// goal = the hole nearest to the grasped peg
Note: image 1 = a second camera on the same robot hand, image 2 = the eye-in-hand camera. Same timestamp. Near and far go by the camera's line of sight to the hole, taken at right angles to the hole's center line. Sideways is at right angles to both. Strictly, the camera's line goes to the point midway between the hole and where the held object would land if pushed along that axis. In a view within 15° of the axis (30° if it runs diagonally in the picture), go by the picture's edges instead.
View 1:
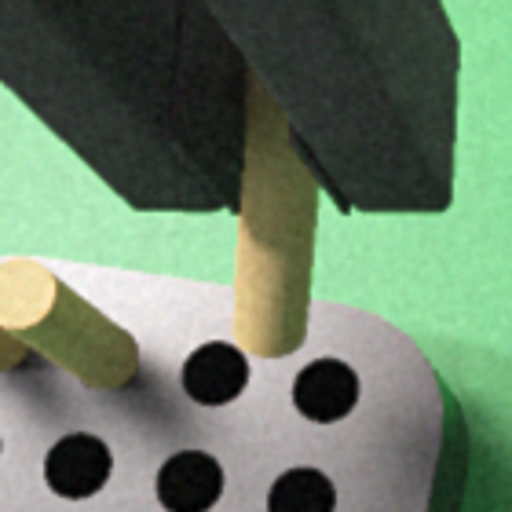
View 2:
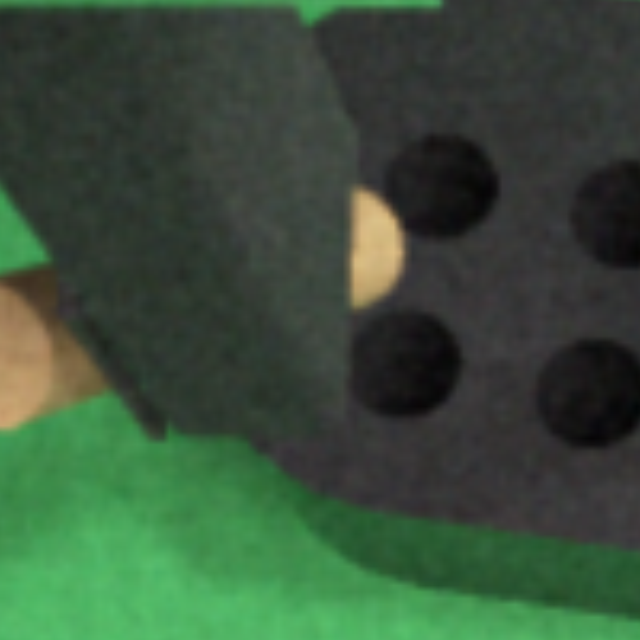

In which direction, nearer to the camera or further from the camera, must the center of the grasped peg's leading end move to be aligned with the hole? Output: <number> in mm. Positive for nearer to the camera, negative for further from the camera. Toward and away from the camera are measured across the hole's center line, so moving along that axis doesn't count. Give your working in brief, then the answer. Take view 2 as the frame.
View 2: tip at (344, 247), hole at (403, 364)
View 1: tip at (269, 331), hole at (326, 390)
Let g be the gap along the axis, d the offset away from view 2's camera, and s the offset to the right in view 2
s ≈ -0.1 mm
In view 2 it looks 6.3 mm out along the axis: 0.36 g + 0.93 d = 6.3
In view 1 it looks 6.6 mm out along the axis: 0.32 g - 0.89 d + 0.31 s = 6.6
Solving: g = 19.1 mm, d = -0.6 mm
So: -0.6

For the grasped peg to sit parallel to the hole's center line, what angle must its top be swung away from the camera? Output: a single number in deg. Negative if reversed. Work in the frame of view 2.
19

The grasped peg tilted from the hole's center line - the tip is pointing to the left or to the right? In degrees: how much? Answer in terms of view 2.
25 degrees right
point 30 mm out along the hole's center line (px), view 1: (235, 301)
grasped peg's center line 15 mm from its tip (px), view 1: (279, 203)
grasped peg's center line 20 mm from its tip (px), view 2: (154, 304)
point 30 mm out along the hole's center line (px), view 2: (297, 151)
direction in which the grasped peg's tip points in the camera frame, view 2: [0.23, -0.22, 0.95]
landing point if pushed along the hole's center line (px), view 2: (407, 374)
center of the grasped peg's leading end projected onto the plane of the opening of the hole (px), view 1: (324, 384)
